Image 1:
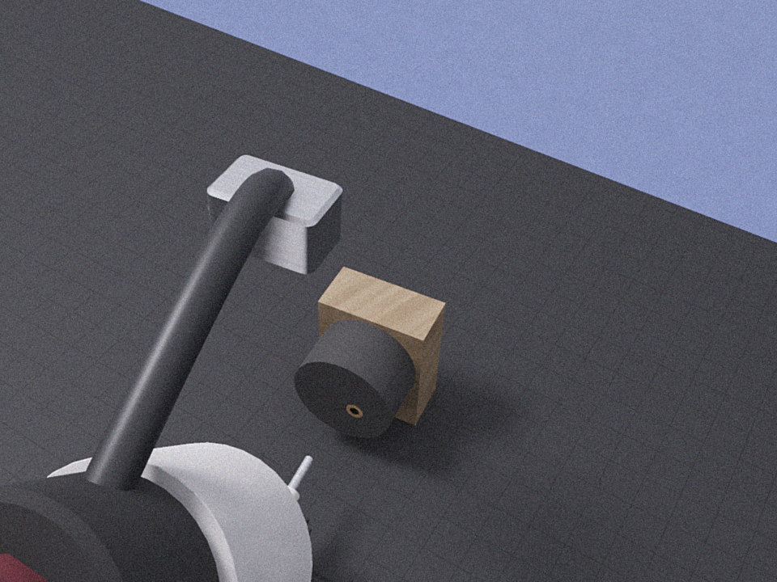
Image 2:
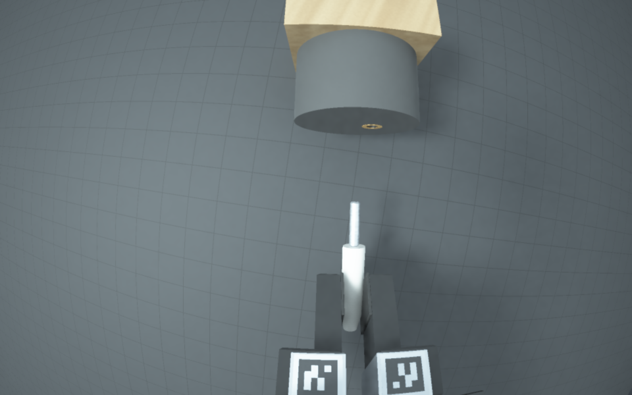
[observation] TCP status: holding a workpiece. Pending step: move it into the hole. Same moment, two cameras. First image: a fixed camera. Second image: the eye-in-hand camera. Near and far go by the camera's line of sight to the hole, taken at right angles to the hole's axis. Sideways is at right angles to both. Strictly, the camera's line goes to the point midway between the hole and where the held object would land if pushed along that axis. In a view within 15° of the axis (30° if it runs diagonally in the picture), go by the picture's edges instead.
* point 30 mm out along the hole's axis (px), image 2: (370, 202)
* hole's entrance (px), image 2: (372, 126)

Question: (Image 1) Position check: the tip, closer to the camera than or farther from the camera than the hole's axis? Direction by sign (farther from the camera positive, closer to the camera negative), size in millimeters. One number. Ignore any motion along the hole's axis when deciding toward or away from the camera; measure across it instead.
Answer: 2

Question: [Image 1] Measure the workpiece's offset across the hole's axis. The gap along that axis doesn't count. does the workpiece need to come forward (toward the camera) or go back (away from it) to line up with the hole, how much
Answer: forward, 2 mm
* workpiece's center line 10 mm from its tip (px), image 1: (299, 476)
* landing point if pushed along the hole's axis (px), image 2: (356, 126)
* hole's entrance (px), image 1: (354, 411)
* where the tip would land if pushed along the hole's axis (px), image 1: (342, 407)
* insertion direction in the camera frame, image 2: [0.02, -1.00, -0.06]
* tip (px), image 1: (310, 457)
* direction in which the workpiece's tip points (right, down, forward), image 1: [0.41, -0.67, 0.62]
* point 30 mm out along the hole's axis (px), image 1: (322, 462)
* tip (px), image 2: (355, 201)
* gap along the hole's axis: 30 mm

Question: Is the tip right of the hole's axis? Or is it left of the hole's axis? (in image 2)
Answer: left

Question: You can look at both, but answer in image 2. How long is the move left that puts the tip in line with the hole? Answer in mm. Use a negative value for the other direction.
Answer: -6
